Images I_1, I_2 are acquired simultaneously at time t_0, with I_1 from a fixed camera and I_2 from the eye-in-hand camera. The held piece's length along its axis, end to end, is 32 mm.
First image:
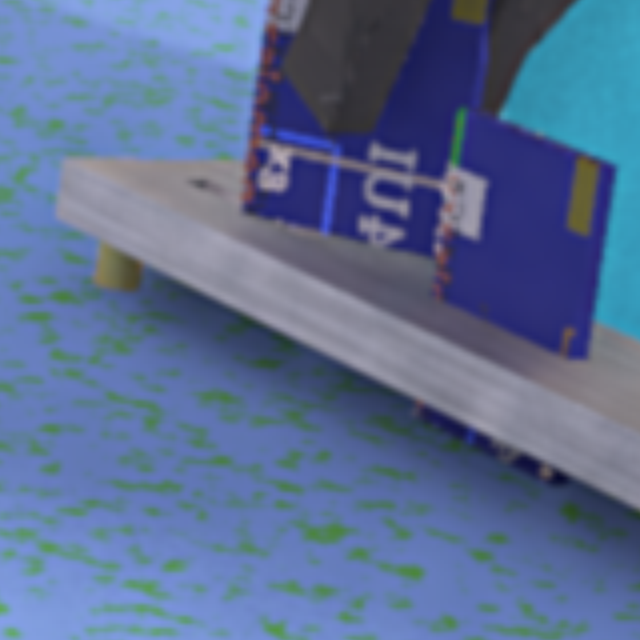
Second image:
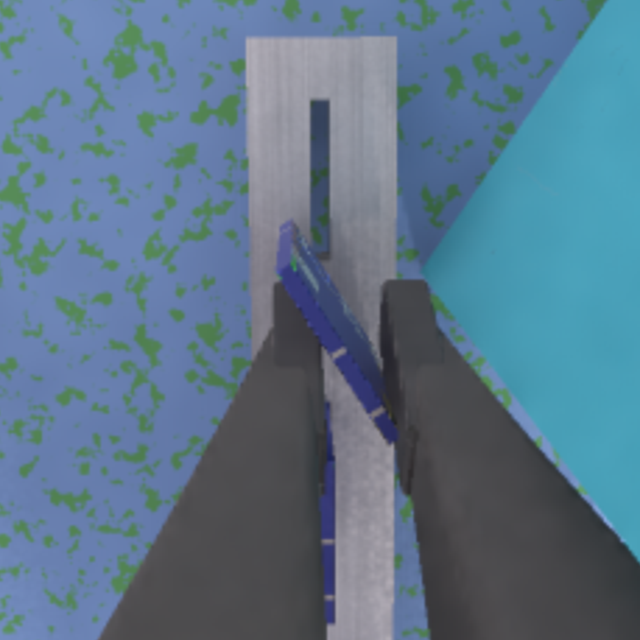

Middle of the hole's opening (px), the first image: [254, 207]
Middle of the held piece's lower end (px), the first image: [346, 236]
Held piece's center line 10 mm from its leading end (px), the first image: [360, 142]
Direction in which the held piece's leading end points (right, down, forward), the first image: [-0.10, 0.97, 0.20]
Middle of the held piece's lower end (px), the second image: [327, 286]
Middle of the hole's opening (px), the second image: [320, 180]
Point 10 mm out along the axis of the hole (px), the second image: [323, 188]
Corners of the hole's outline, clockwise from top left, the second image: [309, 98], [329, 98], [330, 260], [311, 260]
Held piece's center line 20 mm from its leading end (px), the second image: [334, 324]
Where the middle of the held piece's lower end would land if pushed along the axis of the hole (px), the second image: [327, 284]
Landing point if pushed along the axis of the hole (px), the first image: [345, 246]
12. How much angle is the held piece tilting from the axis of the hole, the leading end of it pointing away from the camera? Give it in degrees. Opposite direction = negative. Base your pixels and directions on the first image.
0
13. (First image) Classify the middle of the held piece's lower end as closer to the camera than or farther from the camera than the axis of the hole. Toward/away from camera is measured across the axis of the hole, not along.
Closer
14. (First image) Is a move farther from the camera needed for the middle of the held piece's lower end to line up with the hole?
Yes
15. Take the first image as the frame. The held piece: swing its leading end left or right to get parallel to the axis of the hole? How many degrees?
0 degrees
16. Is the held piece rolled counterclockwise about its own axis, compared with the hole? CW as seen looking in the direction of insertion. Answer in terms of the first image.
Yes
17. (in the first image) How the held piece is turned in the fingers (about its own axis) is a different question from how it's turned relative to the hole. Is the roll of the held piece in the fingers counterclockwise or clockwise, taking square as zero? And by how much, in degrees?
32 degrees counterclockwise
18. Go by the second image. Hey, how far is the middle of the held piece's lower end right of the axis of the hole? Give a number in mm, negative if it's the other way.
1.1
